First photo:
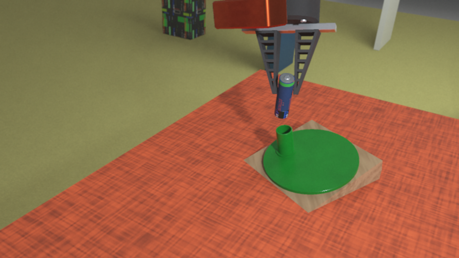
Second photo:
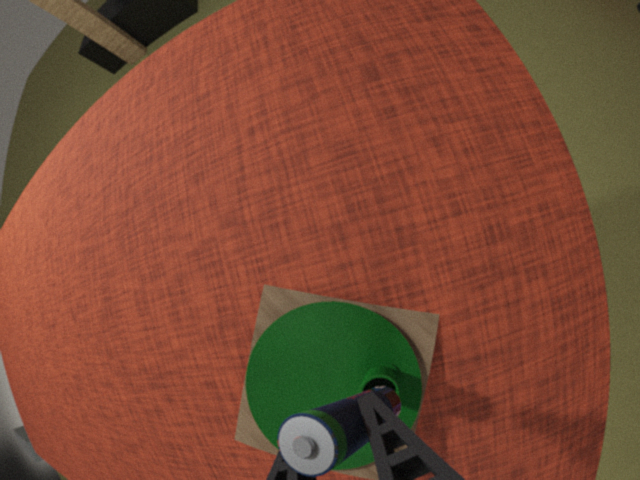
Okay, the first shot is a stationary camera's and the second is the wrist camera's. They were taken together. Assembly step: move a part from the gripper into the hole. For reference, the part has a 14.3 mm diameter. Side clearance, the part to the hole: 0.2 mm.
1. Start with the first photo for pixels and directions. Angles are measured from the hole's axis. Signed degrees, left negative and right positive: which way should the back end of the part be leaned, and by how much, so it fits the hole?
-9.6°
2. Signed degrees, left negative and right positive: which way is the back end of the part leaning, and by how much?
+9.6°
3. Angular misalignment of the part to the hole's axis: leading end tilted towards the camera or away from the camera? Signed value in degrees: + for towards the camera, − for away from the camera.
-14.7
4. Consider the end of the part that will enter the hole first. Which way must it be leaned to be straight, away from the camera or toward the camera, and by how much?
Toward the camera, 14.7°
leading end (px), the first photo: [281, 113]
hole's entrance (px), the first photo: [283, 129]
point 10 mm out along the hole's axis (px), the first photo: [283, 121]
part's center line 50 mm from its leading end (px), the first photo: [287, 78]
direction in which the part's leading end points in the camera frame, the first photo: [-0.01, 0.62, 0.79]
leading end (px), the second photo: [381, 405]
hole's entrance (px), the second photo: [379, 393]
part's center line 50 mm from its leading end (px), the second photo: [305, 446]
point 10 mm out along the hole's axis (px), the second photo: [379, 399]
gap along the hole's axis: 2.02 cm
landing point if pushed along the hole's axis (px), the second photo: [382, 392]
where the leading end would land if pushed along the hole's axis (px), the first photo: [282, 129]
